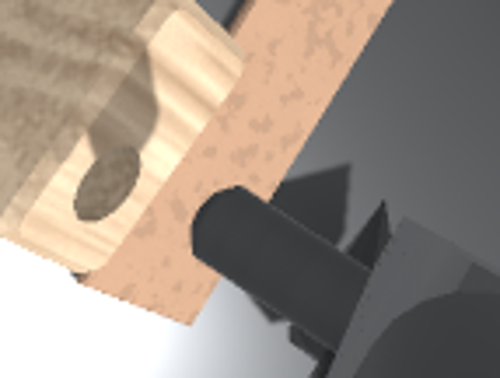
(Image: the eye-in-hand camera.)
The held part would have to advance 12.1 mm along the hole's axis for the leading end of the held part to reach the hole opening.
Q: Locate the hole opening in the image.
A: (108, 184)

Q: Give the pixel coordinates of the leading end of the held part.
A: (207, 214)

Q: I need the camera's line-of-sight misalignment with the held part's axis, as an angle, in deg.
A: 68°

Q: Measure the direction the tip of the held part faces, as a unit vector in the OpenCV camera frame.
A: [-0.81, -0.53, 0.25]

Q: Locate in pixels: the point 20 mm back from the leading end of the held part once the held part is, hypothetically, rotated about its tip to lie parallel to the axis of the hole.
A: (324, 300)

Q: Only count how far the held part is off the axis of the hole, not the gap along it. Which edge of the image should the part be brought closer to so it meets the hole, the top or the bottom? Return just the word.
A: bottom

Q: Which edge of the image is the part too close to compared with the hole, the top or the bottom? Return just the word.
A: top

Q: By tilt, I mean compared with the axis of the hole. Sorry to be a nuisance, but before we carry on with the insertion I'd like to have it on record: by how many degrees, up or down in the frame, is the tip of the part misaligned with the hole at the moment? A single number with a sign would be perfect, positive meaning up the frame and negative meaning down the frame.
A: -3°

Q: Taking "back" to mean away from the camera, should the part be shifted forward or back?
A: forward
